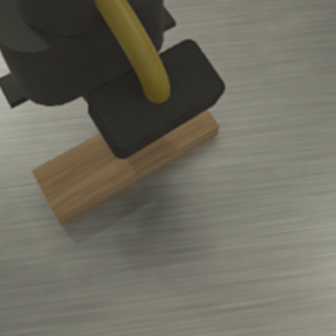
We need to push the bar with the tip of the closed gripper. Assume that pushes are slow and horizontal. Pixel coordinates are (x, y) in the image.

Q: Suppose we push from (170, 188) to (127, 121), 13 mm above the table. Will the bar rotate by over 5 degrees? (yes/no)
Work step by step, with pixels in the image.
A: In the image, it goes mostly up.
The center of mass is at (128, 151).
The push's line passes right of the center of mass.
Pushing up, right of the center of mass, turns it counterclockwise.
Answer: yes
